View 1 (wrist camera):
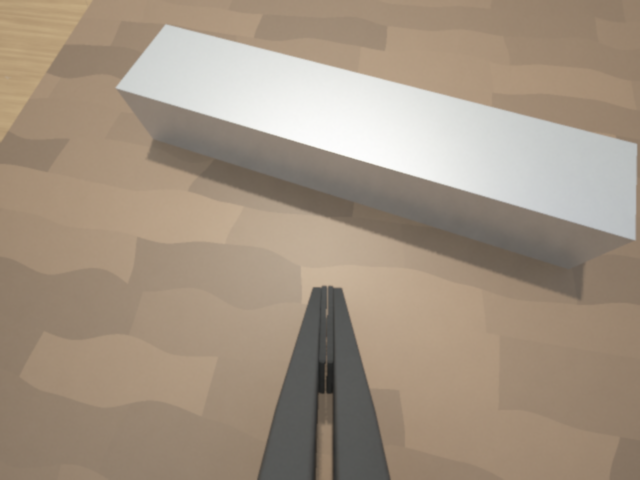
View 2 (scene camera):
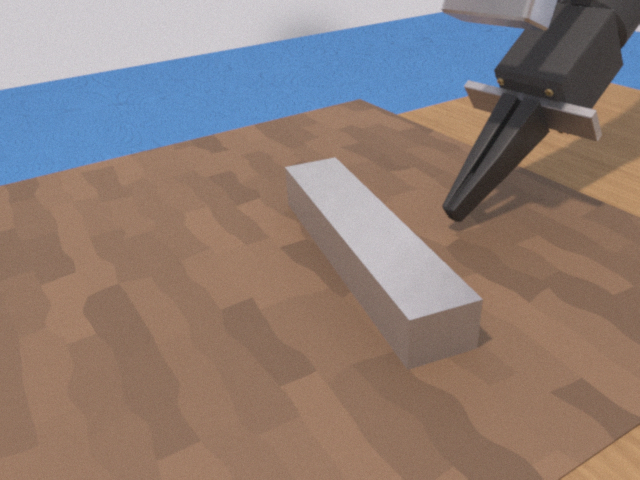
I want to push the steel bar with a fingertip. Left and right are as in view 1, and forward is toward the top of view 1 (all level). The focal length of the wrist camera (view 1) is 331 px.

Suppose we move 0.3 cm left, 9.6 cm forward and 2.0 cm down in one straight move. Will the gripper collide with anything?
Yes

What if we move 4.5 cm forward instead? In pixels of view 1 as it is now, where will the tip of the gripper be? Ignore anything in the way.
[326, 181]

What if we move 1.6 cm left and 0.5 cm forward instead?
[277, 286]

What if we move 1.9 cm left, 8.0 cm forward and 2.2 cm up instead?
[273, 64]

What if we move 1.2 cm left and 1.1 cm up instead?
[285, 293]
